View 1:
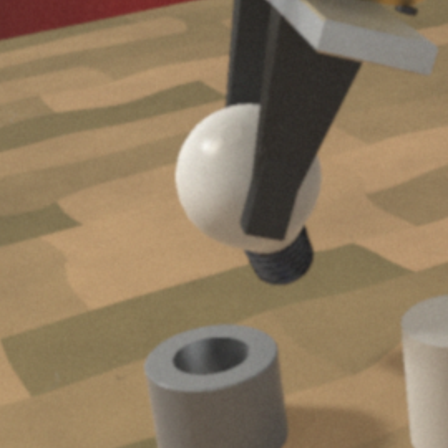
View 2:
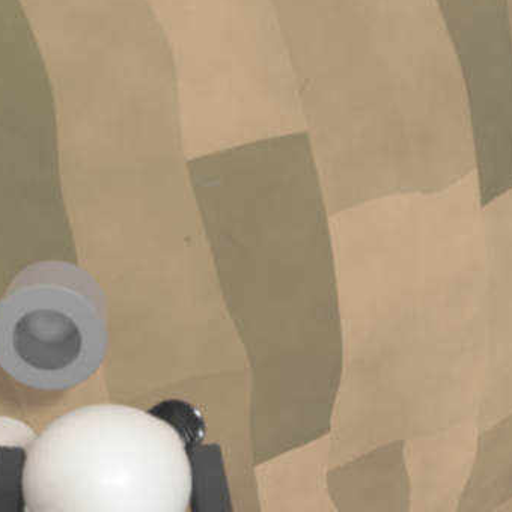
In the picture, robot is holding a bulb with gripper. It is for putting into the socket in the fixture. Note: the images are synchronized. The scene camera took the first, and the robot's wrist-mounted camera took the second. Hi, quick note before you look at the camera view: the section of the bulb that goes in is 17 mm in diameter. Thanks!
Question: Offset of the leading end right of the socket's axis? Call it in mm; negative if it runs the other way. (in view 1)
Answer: 20.6

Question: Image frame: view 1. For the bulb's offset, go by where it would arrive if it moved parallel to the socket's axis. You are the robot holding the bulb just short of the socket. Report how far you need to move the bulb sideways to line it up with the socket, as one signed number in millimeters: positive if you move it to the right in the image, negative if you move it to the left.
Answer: -20.6 mm

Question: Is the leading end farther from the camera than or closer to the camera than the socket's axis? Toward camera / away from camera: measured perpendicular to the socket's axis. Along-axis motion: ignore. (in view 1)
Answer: Farther

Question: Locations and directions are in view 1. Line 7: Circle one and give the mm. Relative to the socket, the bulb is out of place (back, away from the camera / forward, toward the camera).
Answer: Back, away from the camera, 36.8 mm

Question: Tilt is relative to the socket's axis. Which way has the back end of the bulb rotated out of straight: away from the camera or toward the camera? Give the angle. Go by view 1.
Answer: Toward the camera, 33°

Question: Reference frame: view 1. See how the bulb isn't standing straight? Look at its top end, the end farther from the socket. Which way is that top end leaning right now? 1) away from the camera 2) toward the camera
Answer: 2
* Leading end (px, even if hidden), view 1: (283, 259)
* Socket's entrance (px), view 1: (211, 355)
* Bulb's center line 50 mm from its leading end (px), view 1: (235, 145)
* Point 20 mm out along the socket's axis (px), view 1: (199, 278)
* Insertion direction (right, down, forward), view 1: [0.10, 0.93, 0.36]
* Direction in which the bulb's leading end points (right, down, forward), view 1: [0.20, 0.56, 0.81]
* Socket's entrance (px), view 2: (46, 340)
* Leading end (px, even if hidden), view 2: (177, 426)
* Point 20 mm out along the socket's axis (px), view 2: (36, 378)
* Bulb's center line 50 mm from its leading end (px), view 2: (72, 506)
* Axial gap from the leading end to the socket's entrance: 5.4 mm
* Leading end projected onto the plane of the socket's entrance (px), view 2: (174, 415)
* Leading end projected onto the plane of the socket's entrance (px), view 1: (285, 277)

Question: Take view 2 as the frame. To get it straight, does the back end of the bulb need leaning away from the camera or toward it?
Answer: Away from the camera

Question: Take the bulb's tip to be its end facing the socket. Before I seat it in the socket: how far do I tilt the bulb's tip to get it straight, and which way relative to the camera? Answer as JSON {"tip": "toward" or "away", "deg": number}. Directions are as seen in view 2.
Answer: {"tip": "toward", "deg": 16}
